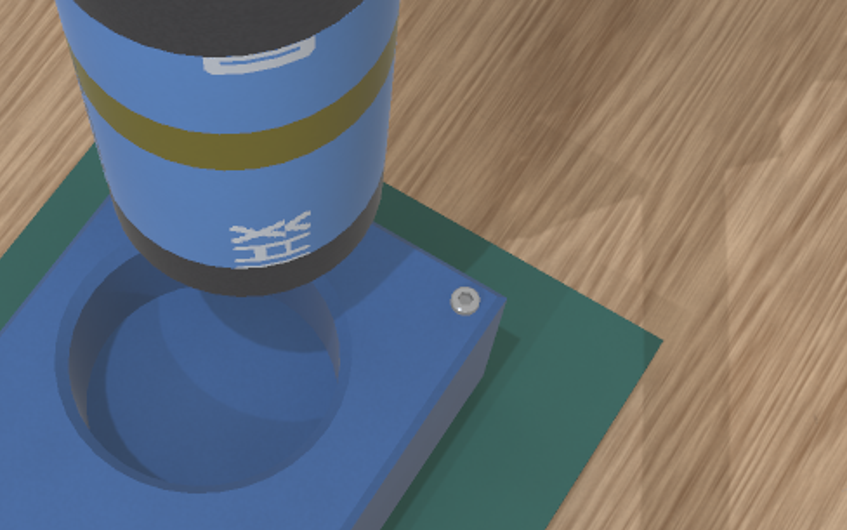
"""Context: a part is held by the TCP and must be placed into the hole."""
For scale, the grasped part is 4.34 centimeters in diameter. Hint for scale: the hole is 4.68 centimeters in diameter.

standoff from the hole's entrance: 0.020 m
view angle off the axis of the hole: 25°
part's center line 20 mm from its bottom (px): [240, 104]
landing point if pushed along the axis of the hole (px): [253, 242]
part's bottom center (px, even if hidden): [247, 180]
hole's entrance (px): [203, 352]
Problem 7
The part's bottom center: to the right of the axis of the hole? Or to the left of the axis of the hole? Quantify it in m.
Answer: right, 0.011 m
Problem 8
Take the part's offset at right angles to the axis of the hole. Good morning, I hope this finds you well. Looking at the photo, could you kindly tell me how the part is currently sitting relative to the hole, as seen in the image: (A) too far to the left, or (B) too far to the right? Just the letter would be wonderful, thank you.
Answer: B
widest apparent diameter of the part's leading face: 245 px
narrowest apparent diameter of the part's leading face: 214 px
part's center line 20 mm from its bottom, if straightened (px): [240, 104]
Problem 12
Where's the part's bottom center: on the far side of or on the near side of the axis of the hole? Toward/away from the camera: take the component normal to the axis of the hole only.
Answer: far side
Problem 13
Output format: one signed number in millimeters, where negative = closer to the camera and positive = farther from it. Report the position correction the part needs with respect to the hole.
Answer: -19
